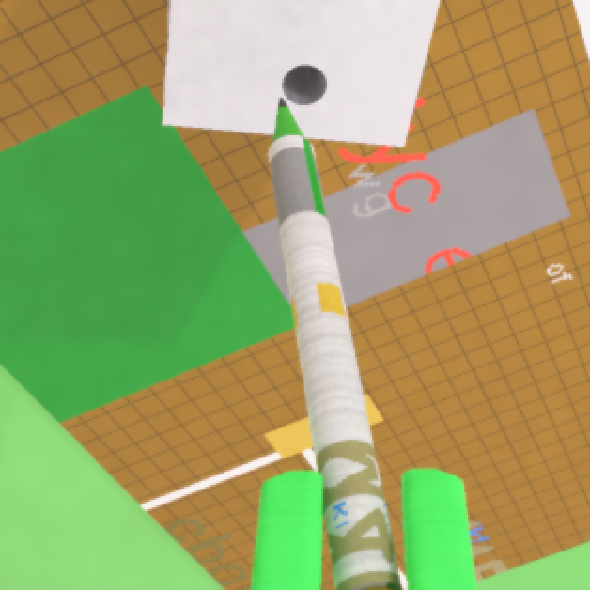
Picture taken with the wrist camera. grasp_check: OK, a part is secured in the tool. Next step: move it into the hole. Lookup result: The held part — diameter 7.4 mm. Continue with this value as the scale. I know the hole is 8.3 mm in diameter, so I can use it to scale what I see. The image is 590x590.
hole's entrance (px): (304, 85)
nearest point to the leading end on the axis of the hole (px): (310, 115)
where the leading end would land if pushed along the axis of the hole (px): (277, 69)
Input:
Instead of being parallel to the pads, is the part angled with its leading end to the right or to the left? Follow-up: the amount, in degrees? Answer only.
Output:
left, 9 degrees
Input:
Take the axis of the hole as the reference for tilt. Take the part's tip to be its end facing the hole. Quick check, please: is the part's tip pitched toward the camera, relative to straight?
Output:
Yes
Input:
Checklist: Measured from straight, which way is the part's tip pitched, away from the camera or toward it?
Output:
The tip is pitched 9° toward the camera.
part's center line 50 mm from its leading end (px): (321, 324)
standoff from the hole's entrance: 10.8 mm
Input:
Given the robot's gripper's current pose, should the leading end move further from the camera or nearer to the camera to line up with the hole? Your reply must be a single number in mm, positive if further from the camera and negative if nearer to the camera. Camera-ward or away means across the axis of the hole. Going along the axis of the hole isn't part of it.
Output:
+4.0
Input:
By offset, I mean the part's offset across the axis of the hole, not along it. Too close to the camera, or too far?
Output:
Too close.
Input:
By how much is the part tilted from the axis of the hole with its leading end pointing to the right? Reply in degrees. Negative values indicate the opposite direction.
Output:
-1
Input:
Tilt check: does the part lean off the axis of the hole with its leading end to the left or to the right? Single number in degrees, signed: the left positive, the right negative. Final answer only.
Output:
+1
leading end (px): (281, 98)
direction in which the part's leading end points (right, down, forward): [-0.17, -0.74, 0.65]
